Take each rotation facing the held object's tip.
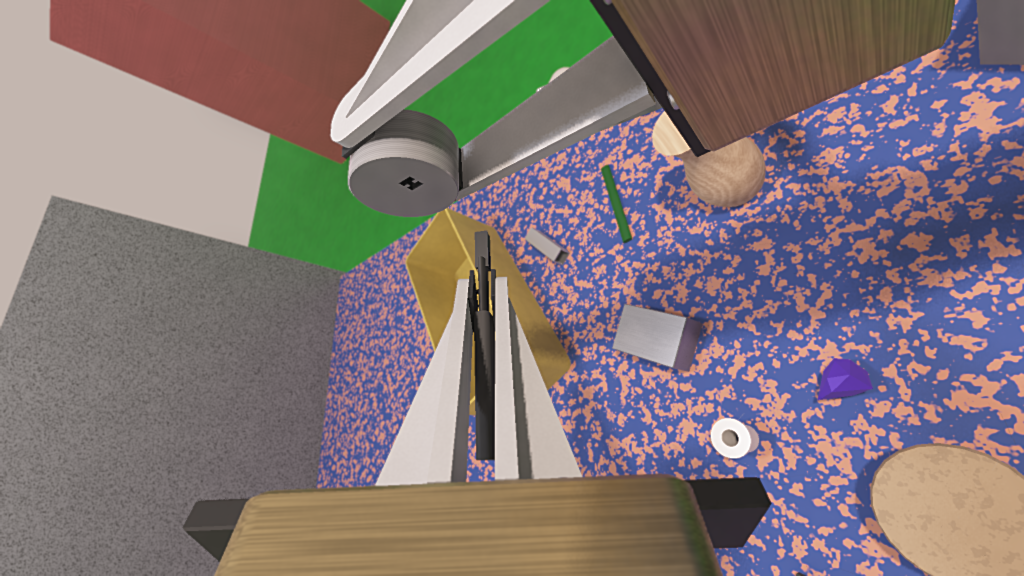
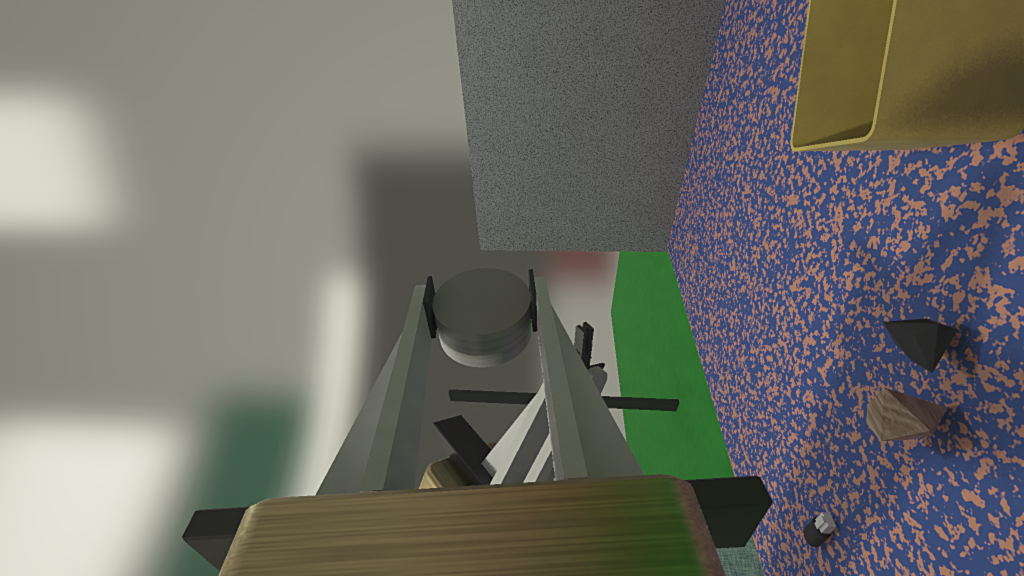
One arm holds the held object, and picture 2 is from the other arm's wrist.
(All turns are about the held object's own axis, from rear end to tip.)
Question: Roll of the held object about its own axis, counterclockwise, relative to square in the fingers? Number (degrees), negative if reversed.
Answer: -9
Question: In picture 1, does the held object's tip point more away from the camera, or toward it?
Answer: Away
